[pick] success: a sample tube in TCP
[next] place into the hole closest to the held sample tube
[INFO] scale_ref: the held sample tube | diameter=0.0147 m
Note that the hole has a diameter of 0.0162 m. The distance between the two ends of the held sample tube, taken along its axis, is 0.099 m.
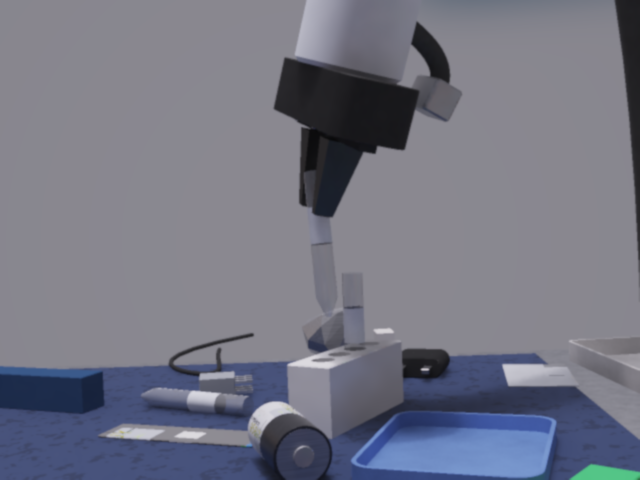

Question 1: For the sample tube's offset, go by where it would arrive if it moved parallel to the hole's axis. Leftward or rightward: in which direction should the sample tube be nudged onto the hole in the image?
Leftward
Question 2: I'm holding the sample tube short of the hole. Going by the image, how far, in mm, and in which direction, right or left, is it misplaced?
5 mm, right
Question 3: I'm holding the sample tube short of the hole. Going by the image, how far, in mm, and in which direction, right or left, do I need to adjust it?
5 mm, left
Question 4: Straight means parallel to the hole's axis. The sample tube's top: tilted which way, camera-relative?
Away from the camera.
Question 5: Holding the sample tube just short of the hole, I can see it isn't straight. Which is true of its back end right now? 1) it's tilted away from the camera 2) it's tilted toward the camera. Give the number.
1
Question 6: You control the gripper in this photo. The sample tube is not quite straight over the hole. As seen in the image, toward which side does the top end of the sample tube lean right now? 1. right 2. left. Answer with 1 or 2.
2
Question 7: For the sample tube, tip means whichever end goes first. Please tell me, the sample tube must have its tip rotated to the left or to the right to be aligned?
To the left.
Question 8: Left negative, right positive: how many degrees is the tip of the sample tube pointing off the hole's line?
3°
